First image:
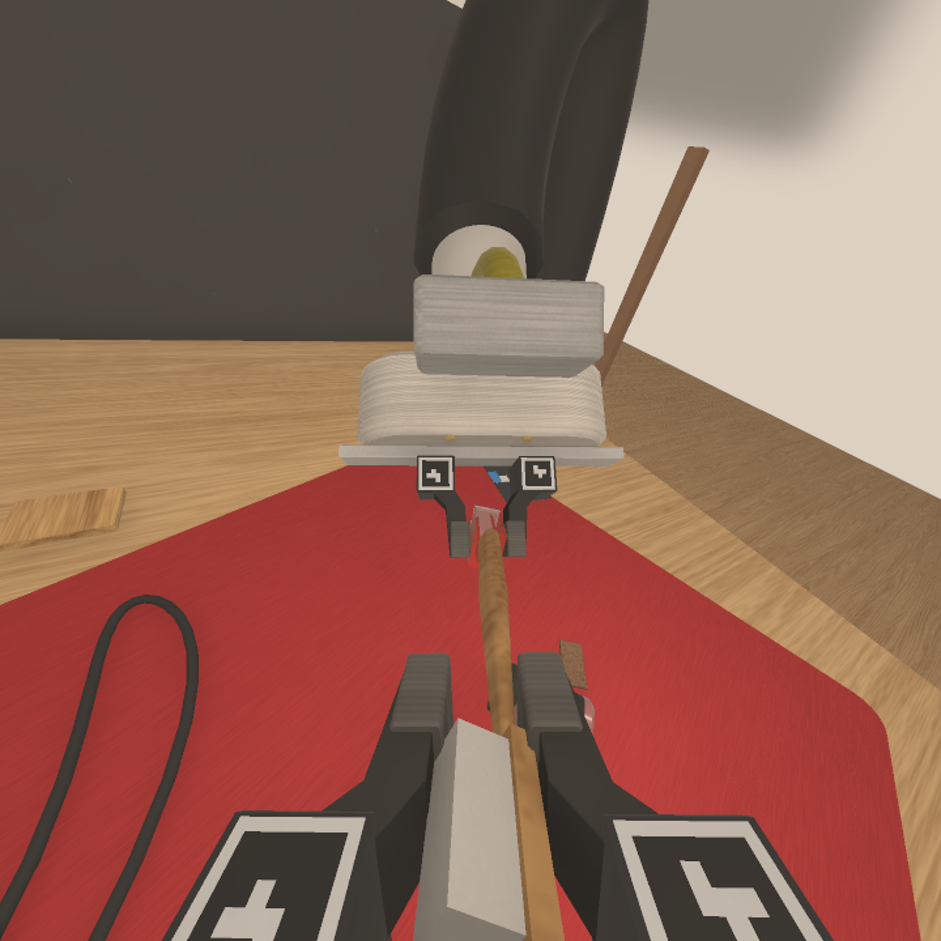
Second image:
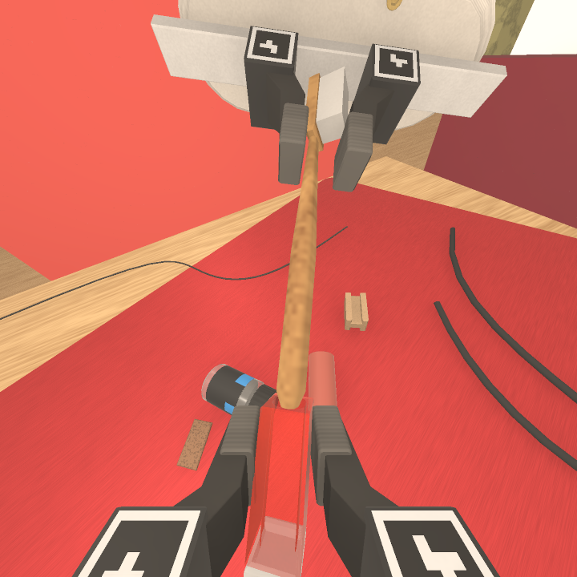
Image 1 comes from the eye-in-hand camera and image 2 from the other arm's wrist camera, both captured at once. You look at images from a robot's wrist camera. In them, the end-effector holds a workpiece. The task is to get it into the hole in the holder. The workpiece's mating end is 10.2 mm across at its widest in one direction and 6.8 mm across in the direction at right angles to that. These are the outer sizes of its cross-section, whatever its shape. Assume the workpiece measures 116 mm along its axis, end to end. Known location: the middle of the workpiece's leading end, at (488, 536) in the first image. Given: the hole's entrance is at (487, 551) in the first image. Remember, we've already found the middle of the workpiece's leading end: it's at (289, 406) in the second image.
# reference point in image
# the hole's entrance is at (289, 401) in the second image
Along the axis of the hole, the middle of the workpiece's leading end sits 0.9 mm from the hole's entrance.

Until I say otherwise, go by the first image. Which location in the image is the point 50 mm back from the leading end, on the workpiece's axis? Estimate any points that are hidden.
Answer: (493, 606)
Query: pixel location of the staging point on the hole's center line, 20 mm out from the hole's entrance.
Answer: (489, 572)
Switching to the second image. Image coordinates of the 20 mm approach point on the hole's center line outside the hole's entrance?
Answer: (294, 335)
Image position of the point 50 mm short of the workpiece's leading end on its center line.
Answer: (304, 240)
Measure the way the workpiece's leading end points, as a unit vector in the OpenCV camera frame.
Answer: [-0.10, 0.97, -0.23]
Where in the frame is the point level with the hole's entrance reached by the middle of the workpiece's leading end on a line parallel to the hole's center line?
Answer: (289, 409)
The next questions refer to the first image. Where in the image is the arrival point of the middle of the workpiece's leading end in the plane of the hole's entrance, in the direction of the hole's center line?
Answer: (488, 535)
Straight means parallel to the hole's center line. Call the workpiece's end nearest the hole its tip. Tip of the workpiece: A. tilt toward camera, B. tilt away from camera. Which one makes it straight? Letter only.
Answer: B
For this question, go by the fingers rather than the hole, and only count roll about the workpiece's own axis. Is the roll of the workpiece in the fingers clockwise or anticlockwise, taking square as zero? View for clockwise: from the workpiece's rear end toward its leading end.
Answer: clockwise
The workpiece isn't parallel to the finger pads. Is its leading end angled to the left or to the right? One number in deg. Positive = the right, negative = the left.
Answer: 0
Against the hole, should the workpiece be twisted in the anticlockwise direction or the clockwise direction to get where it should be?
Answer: anticlockwise
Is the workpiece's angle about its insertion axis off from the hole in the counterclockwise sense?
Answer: No.
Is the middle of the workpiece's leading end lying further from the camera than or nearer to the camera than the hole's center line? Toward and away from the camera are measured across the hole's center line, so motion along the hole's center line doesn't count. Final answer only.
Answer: nearer
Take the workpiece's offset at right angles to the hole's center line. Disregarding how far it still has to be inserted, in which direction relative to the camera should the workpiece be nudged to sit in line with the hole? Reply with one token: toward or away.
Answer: away
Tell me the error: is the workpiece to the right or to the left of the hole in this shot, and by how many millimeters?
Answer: To the right, 1 millimeter
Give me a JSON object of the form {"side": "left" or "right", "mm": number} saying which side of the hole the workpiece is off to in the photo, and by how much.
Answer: {"side": "right", "mm": 1}
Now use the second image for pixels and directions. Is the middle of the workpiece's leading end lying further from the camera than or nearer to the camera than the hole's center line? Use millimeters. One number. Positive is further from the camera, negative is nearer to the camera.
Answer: -7
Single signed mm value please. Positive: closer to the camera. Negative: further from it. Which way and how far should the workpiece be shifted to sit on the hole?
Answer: -7
